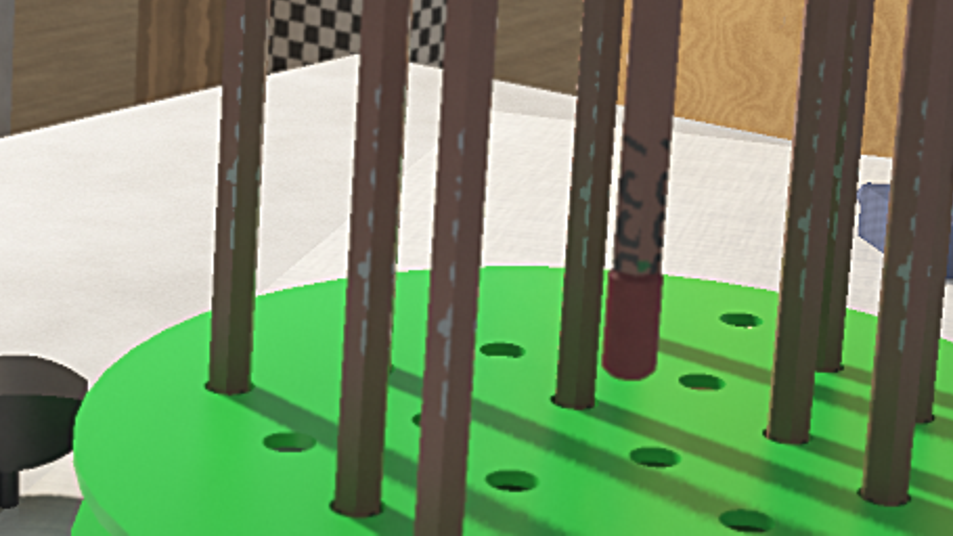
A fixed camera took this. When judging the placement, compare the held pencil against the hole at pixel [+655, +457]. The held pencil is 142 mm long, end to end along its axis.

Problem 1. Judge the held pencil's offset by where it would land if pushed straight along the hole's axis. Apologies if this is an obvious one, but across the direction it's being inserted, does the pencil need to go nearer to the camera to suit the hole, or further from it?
further

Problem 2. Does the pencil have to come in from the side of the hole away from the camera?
No

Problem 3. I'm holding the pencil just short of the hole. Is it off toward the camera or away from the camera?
It's off toward the camera.

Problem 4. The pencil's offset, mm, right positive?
-4.6 mm
